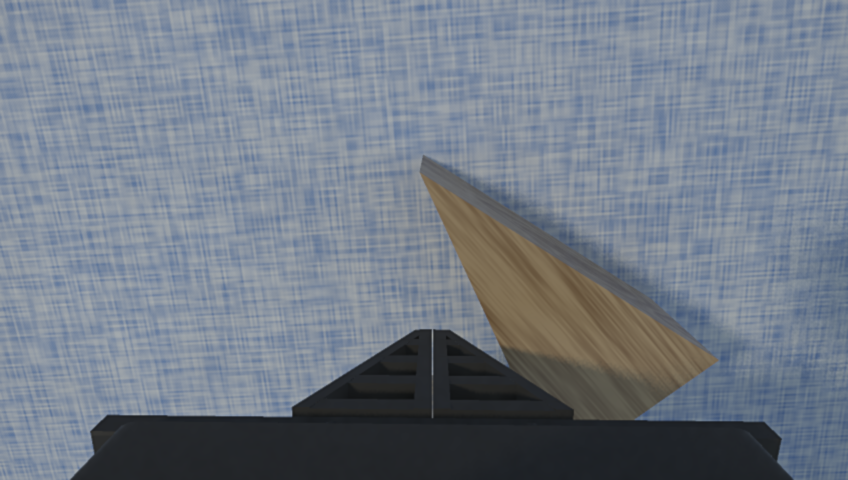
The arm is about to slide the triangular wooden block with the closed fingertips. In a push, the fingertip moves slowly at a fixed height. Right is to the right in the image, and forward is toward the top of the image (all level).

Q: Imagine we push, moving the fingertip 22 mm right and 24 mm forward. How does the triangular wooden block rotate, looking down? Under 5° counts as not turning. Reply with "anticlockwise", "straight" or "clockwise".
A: clockwise

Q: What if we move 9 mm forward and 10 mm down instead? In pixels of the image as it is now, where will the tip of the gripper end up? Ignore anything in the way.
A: (432, 311)

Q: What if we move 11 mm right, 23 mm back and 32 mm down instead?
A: (464, 376)
